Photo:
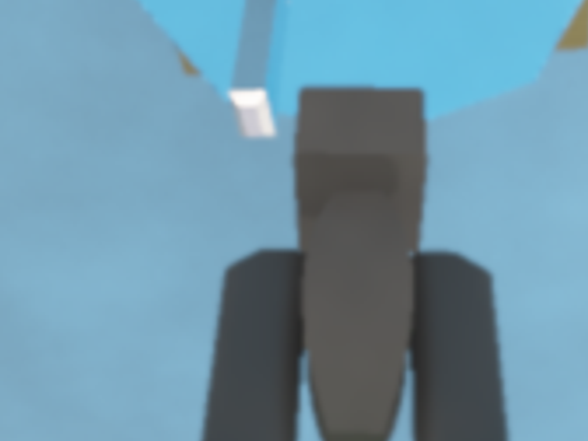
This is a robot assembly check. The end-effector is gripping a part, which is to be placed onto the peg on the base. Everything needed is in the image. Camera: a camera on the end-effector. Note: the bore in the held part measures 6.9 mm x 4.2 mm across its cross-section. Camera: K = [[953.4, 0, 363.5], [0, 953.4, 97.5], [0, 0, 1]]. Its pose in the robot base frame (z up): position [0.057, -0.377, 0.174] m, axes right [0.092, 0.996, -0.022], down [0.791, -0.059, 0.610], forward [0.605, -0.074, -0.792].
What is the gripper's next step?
Roll the part 6° anticlockwise, as seen from its rear end. Move the part 11.3 mm to the left and 2.4 mm away from the viewer. Then slide it straight on.
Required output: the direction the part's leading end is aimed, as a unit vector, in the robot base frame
[-0.13, 0.00, -0.99]
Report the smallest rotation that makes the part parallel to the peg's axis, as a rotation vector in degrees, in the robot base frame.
[0, -1, 0]
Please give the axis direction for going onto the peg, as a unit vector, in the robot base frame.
[-0.10, 0.00, -0.99]
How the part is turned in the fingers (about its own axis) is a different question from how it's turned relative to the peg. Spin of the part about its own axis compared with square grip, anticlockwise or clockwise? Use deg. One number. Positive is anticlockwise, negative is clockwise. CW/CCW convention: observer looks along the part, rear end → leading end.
0
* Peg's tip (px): (251, 120)
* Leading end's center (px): (360, 137)
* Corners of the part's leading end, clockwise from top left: (298, 83), (425, 85), (417, 185), (302, 183)
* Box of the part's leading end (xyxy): [298, 83, 425, 185]
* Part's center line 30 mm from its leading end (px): (355, 417)
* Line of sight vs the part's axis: 47°
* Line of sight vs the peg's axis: 45°
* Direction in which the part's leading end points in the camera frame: [0.01, -0.70, 0.71]
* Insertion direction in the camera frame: [0.01, -0.69, 0.73]
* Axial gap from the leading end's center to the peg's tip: 3.5 mm
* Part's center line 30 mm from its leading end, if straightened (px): (355, 413)
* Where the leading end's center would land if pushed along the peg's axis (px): (361, 112)
